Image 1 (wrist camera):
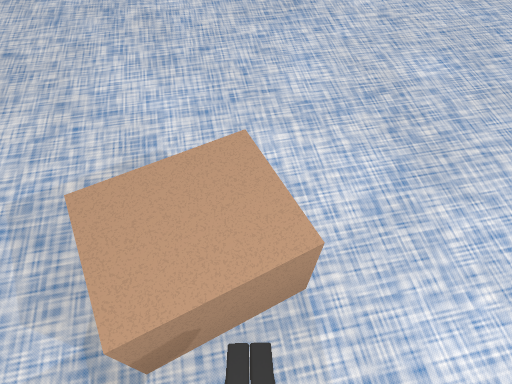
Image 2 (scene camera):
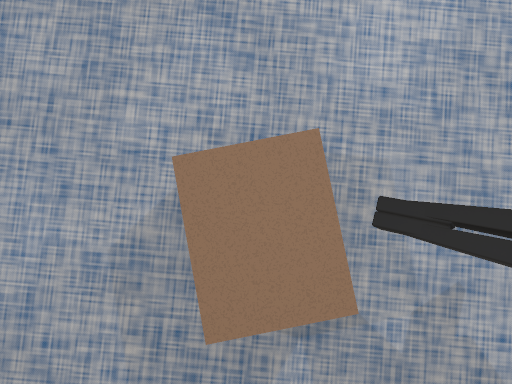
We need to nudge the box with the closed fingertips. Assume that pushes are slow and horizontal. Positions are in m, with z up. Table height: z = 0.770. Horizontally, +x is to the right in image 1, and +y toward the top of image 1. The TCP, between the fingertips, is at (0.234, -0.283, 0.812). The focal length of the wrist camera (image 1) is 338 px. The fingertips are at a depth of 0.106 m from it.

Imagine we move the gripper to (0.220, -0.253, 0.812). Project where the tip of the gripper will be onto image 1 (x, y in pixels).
(211, 265)

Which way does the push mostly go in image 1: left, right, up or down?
up

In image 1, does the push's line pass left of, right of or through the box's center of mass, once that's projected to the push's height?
Through it

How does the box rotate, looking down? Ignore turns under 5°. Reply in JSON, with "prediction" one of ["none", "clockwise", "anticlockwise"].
{"prediction": "none"}
